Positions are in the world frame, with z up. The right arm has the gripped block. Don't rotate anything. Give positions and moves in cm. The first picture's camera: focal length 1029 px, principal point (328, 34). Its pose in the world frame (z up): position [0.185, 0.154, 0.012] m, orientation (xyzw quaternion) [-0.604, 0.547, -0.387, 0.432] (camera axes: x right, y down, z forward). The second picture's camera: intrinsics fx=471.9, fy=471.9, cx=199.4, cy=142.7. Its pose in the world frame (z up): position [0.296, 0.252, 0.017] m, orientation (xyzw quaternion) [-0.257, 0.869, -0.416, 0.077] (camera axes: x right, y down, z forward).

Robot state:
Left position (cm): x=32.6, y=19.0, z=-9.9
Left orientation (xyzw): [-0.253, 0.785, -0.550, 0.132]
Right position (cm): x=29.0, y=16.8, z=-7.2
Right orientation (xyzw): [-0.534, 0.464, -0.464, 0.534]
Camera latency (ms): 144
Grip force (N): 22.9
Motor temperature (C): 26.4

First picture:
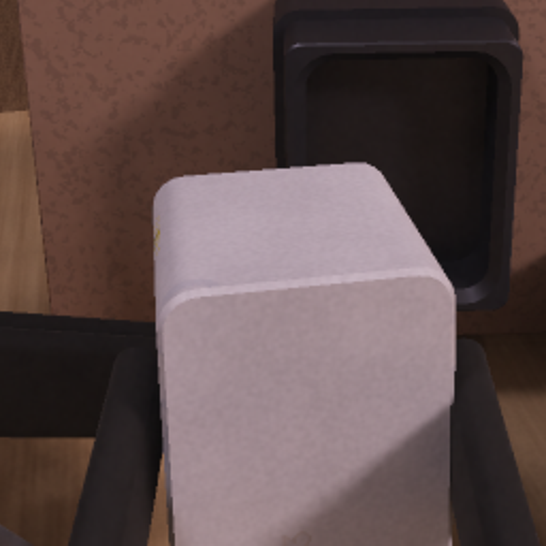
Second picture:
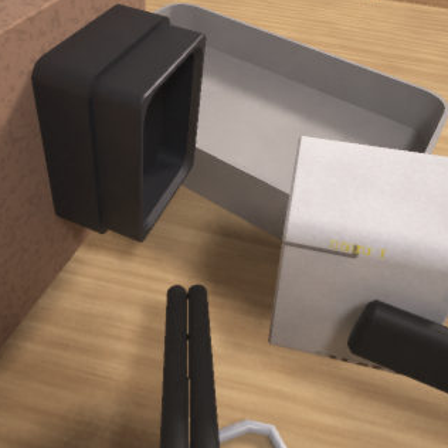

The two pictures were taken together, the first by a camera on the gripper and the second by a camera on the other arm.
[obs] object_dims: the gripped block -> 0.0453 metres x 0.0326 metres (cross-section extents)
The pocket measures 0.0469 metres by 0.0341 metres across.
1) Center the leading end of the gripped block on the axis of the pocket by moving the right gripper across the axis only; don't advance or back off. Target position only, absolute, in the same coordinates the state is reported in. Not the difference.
x=29.3, y=14.6, z=-7.2
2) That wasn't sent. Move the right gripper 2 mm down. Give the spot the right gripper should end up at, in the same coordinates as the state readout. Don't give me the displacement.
x=29.0, y=16.8, z=-7.4
